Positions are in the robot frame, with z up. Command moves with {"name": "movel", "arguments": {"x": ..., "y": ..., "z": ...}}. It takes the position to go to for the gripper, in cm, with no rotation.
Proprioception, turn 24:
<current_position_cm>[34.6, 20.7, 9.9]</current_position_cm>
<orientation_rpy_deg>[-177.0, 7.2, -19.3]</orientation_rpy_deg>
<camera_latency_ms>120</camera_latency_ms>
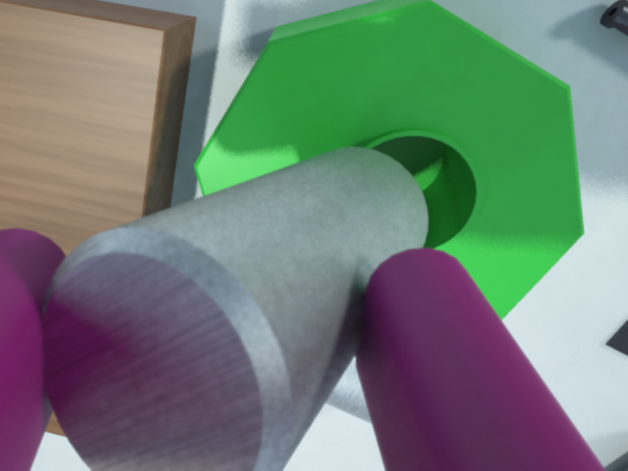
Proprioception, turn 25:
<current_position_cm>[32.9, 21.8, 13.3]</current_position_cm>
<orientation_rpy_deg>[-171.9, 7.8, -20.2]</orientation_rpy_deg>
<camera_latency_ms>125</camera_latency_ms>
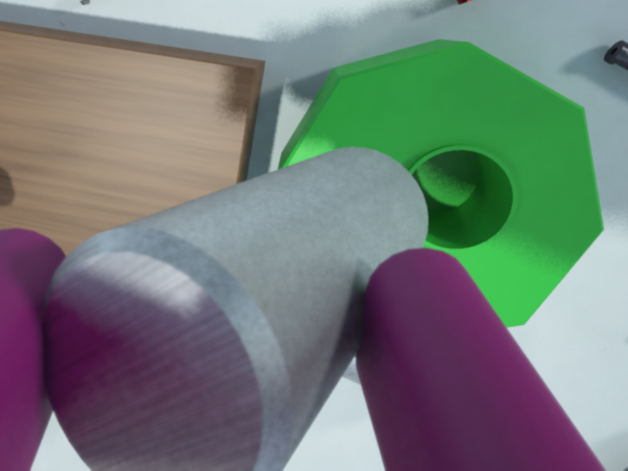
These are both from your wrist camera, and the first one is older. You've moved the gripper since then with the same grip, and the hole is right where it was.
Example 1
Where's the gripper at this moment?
[32.9, 21.8, 13.3]
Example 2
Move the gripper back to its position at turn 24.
{"name": "movel", "arguments": {"x": 34.6, "y": 20.7, "z": 9.9}}
